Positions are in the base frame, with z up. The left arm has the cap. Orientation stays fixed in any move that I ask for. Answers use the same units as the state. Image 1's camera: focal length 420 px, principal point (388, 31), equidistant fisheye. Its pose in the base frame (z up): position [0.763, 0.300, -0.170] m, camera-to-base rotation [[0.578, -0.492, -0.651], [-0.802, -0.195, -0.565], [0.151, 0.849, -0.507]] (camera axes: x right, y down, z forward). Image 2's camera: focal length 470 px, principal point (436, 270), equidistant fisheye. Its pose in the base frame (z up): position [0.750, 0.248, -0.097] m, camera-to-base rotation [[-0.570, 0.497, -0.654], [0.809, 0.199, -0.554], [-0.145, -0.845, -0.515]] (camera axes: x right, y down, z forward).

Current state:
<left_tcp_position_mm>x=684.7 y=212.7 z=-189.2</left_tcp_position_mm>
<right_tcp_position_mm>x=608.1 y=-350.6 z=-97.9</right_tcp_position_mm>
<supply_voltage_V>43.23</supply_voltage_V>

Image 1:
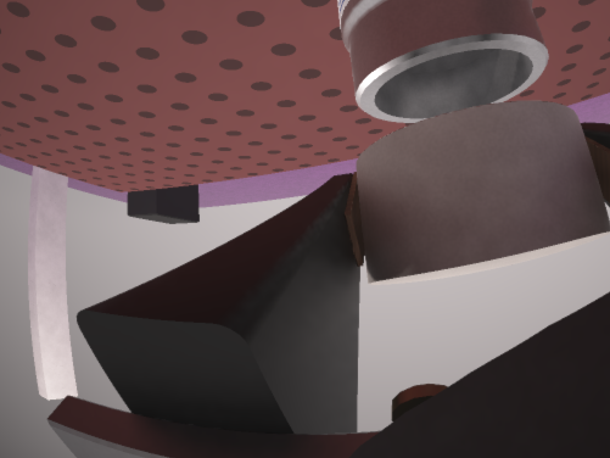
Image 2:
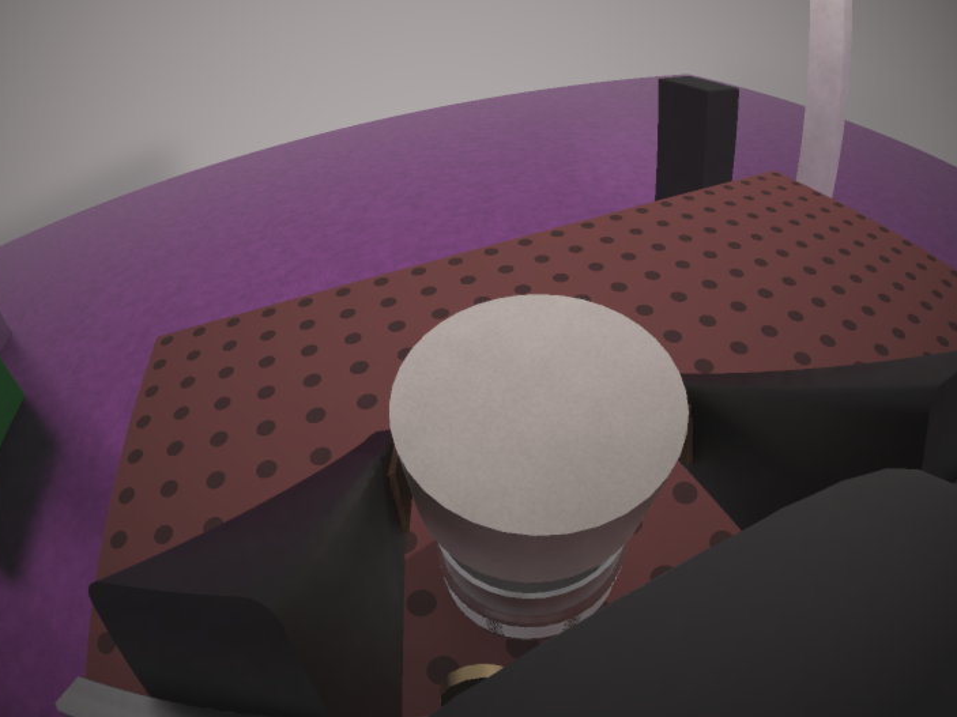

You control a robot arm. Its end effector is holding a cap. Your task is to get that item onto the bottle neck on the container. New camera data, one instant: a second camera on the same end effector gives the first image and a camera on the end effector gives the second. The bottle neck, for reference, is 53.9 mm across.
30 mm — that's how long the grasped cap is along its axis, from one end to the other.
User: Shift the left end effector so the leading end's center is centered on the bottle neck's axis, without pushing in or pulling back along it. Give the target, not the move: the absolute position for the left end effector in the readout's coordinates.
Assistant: x=684.9 y=212.7 z=-189.2
